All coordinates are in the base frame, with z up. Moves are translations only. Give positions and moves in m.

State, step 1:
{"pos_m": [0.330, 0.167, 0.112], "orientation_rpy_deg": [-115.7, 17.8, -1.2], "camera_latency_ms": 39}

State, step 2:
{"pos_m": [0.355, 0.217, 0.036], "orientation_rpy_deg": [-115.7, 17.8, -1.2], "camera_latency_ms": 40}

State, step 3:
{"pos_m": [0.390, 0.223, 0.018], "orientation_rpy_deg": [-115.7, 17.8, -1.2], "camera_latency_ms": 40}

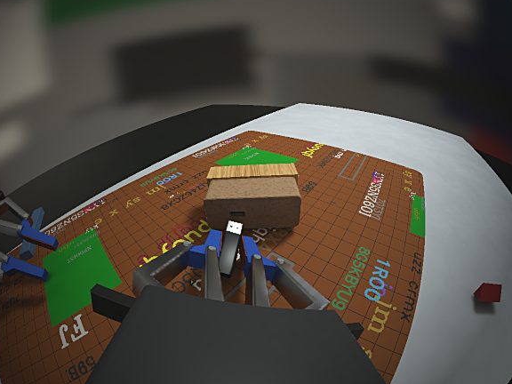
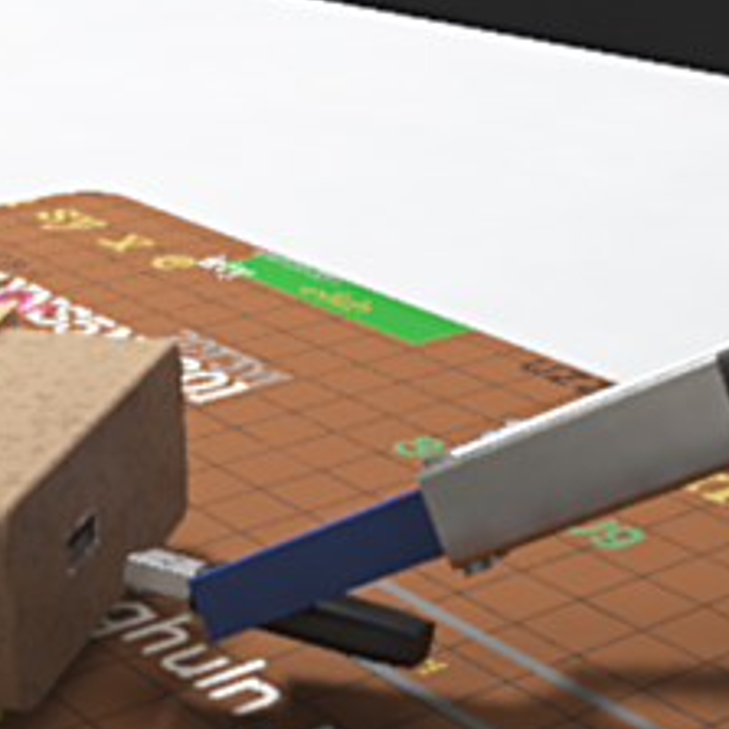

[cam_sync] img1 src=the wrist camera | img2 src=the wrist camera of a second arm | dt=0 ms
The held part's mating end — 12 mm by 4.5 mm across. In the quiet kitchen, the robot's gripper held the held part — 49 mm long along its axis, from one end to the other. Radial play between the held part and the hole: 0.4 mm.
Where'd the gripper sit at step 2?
[0.355, 0.217, 0.036]

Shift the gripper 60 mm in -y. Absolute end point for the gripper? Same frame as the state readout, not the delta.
[0.390, 0.163, 0.018]
